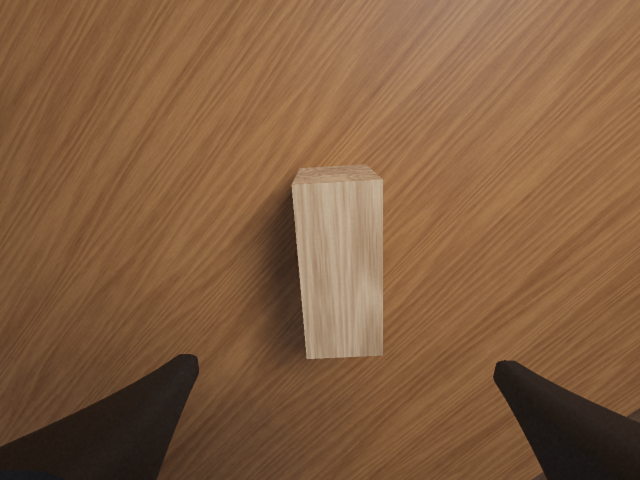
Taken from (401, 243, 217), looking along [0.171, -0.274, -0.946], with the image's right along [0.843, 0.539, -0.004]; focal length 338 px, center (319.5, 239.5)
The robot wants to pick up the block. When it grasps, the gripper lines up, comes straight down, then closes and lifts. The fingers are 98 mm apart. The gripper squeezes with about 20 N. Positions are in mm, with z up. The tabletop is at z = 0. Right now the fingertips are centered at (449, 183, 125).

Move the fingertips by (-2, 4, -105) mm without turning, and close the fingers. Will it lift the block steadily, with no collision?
Yes

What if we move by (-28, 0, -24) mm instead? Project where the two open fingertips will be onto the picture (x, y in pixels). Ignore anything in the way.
(153, 290) and (409, 295)

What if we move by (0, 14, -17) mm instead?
(231, 306) and (498, 311)

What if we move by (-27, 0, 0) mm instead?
(122, 327) and (431, 333)

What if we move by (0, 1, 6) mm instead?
(193, 375) and (506, 381)

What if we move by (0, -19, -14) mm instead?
(189, 373) and (444, 378)

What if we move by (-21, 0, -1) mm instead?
(141, 334) and (445, 340)

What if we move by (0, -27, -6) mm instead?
(171, 404) and (436, 409)

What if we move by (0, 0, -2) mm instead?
(200, 361) and (492, 367)
